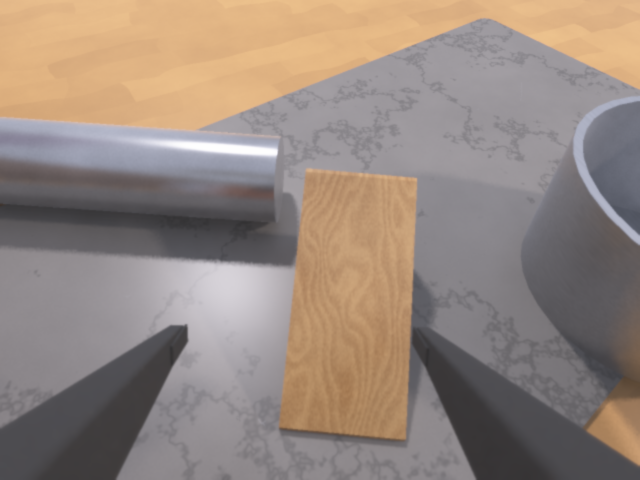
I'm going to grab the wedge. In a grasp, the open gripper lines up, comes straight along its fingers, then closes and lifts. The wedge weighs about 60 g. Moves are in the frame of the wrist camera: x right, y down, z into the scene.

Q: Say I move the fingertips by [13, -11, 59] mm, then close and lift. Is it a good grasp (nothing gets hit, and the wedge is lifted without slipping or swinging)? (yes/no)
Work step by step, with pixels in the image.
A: Open fingertips: [261, 277] and [412, 279]
Their height above the table: 6 mm
Way in: clear.
The fingers overlap it by 29 mm from their tips.
Width at the pads: 45 mm
Once gripped, the pads press on it head-on.
Weight: about 60 g
Center of mass: [351, 277]
The pads can hold that.
Answer: yes

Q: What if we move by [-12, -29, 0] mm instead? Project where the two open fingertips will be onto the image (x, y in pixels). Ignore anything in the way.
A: [148, 233] and [373, 237]

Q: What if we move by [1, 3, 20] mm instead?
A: [210, 327] and [402, 329]
